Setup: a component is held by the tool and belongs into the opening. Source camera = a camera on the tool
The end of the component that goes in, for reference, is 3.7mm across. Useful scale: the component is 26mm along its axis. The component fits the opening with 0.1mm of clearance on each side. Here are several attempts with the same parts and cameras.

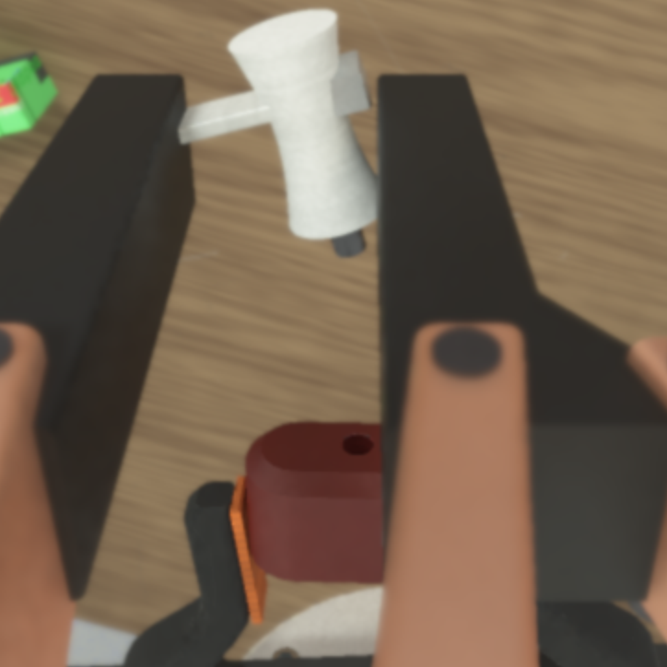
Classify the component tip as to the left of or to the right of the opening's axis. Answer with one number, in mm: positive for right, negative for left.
-0.7

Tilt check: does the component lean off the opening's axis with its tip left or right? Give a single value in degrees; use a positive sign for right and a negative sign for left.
15

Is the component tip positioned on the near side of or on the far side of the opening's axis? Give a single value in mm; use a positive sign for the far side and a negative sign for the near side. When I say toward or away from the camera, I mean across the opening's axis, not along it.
-0.8

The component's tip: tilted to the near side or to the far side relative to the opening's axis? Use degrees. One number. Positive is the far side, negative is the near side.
-1

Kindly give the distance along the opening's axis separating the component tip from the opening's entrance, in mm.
28.3 mm

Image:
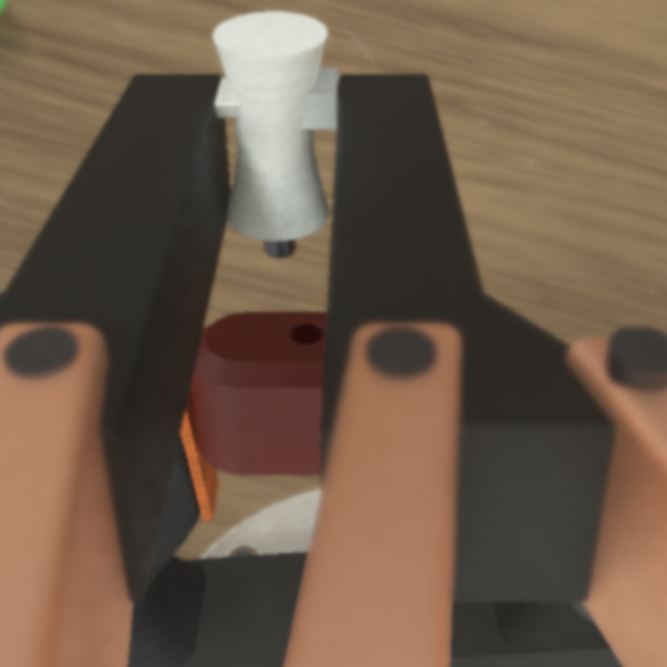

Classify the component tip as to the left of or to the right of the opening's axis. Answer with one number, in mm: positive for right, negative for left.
-2.6

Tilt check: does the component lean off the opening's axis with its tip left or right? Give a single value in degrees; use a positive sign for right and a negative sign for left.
0

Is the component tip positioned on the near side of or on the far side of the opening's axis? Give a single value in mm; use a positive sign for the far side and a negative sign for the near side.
0.3

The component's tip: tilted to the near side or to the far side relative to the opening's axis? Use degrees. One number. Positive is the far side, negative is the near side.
0

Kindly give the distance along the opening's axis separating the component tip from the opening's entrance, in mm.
11.9 mm

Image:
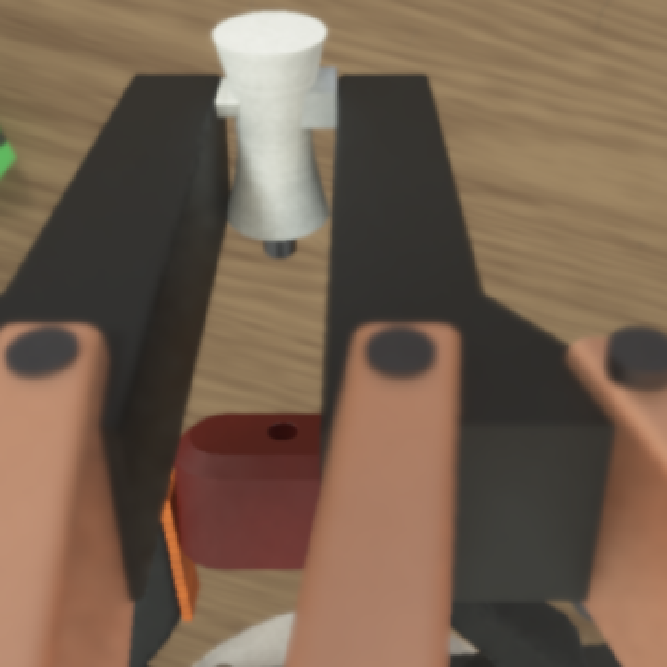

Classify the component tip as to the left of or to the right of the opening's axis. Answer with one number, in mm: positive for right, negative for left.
0.3

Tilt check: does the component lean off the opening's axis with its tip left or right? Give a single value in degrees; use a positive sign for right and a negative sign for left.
1

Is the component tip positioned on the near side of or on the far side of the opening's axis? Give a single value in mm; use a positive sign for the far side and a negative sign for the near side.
-7.1

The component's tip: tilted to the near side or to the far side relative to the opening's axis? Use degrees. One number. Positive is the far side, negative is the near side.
9

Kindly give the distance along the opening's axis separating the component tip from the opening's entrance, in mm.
28.9 mm

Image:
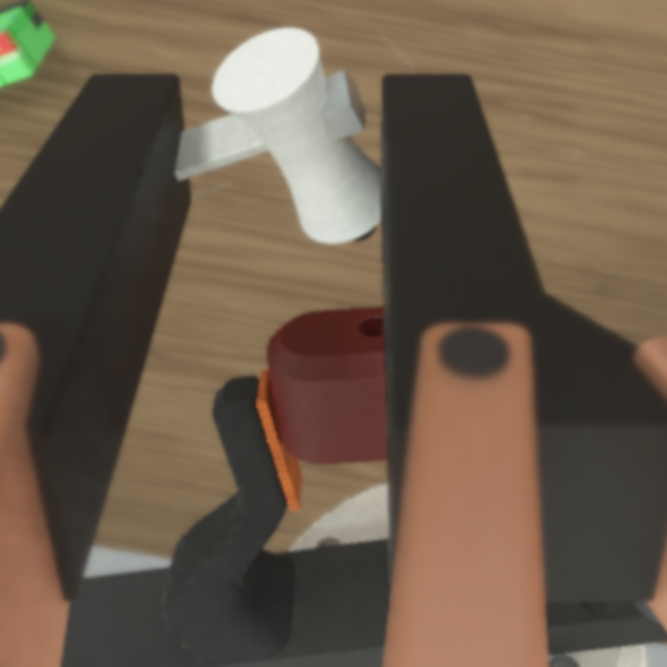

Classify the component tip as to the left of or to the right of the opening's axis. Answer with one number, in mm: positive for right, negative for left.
-0.3

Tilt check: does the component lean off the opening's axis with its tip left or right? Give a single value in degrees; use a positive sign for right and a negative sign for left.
17

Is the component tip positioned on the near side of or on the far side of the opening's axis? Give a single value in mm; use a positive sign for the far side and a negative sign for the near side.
-2.9

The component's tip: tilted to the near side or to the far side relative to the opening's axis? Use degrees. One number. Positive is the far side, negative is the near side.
16

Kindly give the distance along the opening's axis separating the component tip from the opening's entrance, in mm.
16.5 mm

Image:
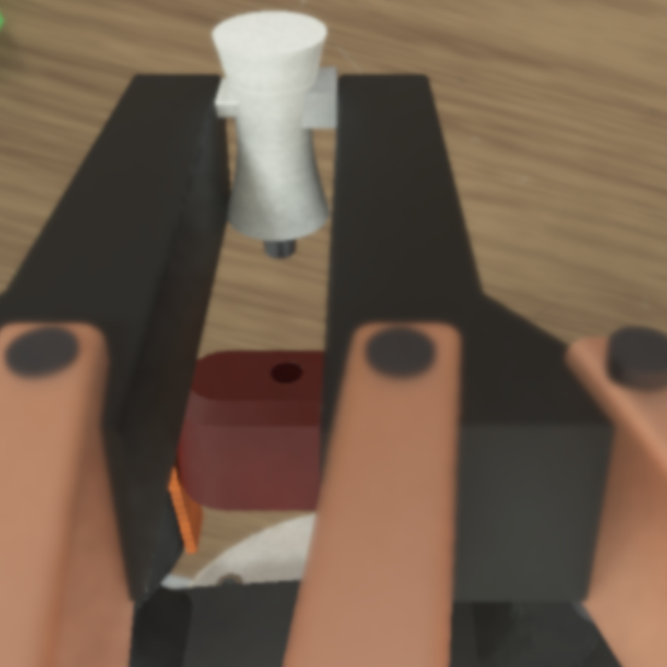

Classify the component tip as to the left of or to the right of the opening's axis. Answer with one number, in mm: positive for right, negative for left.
0.0

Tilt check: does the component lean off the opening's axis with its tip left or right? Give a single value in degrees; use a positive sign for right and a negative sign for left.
0

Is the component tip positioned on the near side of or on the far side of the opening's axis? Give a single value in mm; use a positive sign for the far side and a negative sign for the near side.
0.0

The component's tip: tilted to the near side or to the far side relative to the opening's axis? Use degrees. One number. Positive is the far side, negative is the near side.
0

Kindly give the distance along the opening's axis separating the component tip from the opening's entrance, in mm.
17.8 mm

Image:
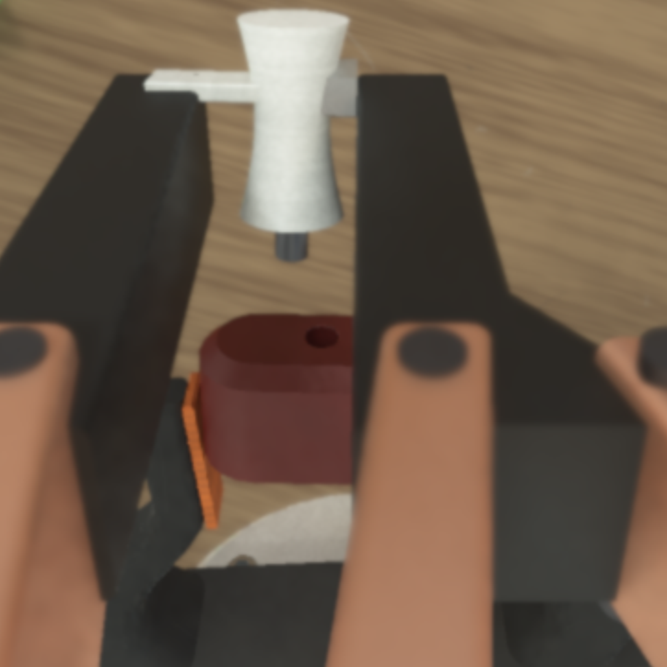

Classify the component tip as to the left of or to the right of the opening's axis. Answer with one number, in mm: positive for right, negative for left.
-3.4

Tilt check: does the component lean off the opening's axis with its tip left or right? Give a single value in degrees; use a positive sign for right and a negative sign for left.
-1

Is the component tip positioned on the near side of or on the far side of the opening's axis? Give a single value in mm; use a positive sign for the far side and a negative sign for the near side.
1.2

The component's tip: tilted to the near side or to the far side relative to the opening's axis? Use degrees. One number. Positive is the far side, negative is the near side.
-12

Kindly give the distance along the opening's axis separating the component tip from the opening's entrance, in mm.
10.3 mm

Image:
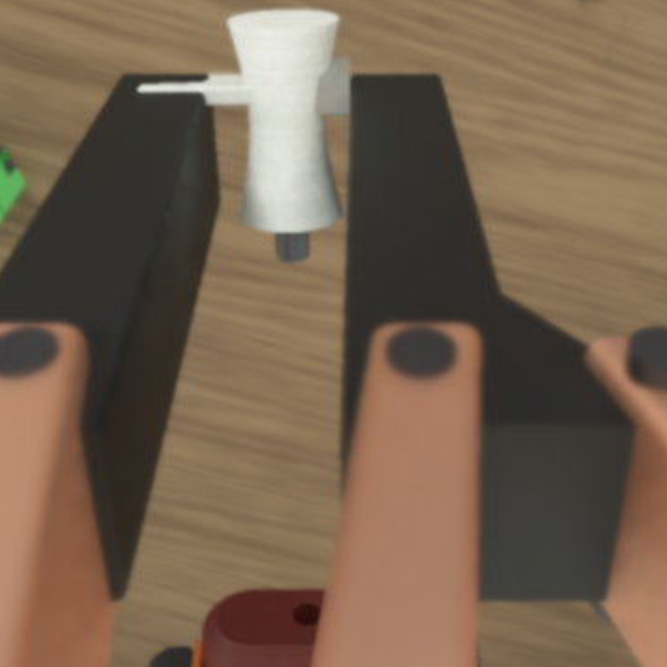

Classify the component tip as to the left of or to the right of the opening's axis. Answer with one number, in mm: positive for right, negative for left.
-0.3

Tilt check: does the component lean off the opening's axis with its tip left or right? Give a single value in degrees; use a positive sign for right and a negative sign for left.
0

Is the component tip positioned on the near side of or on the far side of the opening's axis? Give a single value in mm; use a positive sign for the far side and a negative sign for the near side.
-1.4

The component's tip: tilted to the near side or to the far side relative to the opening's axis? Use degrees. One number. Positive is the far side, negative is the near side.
-6

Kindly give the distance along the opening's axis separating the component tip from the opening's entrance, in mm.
54.9 mm

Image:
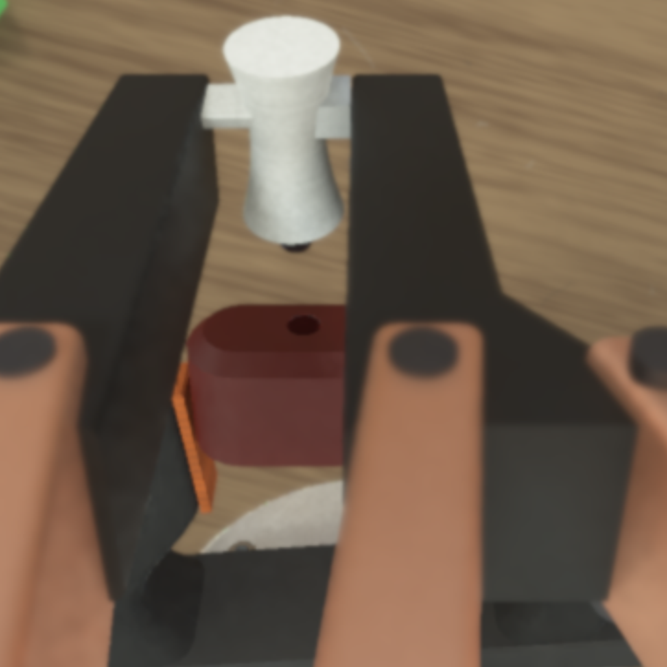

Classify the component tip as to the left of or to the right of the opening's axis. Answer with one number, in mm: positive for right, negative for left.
-0.5

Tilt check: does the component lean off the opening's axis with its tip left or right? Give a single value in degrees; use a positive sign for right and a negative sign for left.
1

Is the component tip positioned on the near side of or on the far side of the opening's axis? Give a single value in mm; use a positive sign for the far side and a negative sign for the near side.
0.8

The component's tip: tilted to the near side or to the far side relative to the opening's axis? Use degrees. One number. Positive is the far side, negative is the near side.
9

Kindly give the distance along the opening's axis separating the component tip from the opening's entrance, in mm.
11.1 mm
